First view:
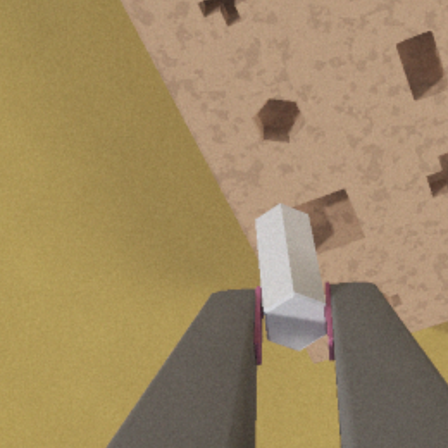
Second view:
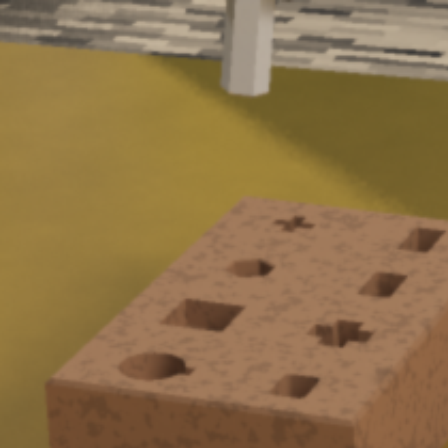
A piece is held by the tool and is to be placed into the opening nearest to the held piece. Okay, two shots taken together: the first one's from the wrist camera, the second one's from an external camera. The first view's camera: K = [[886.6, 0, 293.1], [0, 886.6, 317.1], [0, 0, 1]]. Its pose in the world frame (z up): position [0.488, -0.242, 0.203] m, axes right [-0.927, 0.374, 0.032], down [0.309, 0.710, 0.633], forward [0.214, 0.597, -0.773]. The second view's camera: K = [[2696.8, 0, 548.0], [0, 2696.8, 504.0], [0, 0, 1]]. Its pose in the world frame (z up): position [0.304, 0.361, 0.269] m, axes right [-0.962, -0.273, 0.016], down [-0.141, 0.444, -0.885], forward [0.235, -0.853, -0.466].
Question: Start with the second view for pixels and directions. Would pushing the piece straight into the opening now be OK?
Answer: No. Swing the piece's back end 6.0° left and 2.4° toward the camera, pivoting on its tip. Roll it 18.1° counterclockwise, as seen from its back end. Move the piece 0.6 mm toward the camera. Then slide it straight in.
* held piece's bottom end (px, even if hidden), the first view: (282, 229)
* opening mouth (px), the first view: (279, 122)
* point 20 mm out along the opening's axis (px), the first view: (281, 170)
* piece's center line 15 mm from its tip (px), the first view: (289, 273)
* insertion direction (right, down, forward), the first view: [-0.03, -0.63, 0.77]
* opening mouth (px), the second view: (250, 267)
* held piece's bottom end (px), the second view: (244, 90)
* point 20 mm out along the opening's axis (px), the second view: (246, 184)
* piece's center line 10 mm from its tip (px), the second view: (247, 45)
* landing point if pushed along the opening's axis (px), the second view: (251, 266)
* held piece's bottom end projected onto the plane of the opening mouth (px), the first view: (278, 119)
